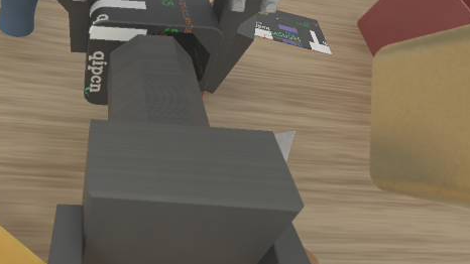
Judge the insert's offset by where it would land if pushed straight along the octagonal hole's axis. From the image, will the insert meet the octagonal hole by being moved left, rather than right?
No
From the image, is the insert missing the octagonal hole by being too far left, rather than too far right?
Yes
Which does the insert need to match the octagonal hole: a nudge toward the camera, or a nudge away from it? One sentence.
It needs a nudge away from the camera.
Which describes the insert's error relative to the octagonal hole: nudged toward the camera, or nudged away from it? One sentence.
It's nudged toward the camera.
